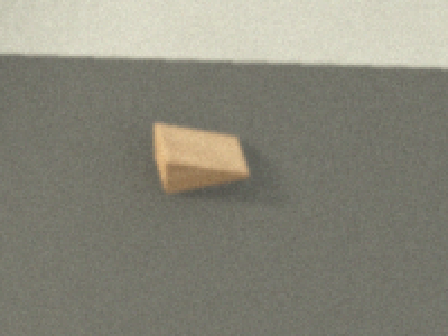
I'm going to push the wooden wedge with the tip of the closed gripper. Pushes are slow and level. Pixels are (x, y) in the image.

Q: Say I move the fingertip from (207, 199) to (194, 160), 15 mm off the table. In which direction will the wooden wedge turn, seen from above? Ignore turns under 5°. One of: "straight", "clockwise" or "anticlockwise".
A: straight
